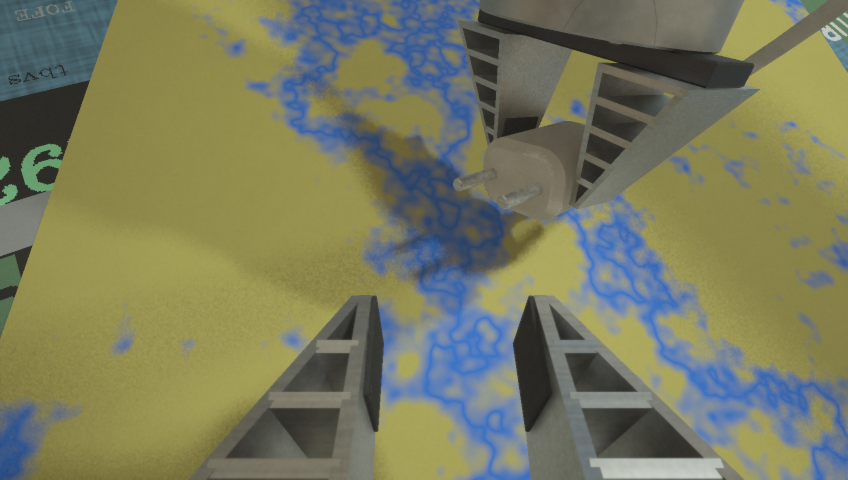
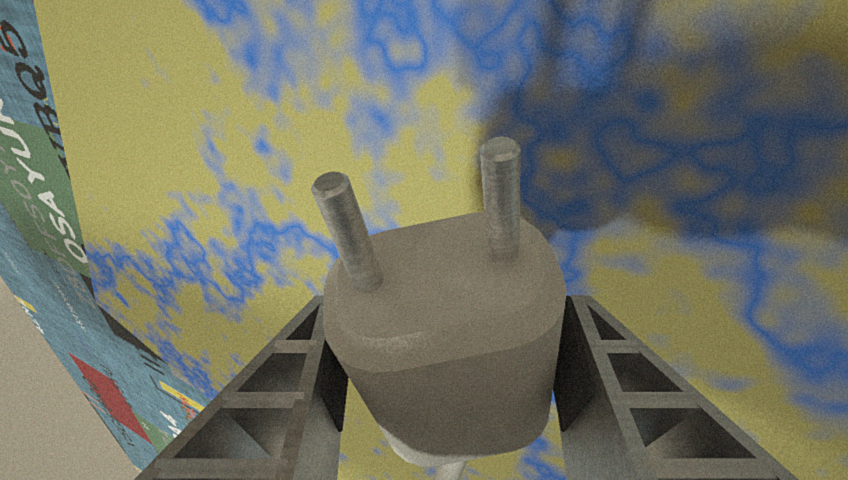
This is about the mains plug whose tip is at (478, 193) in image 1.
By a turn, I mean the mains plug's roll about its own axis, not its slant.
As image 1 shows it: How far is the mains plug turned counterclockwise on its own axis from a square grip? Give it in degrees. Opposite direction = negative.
8
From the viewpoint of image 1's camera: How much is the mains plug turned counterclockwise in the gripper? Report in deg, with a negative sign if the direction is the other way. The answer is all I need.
8
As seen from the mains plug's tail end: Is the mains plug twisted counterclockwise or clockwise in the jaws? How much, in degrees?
Clockwise, 8 degrees
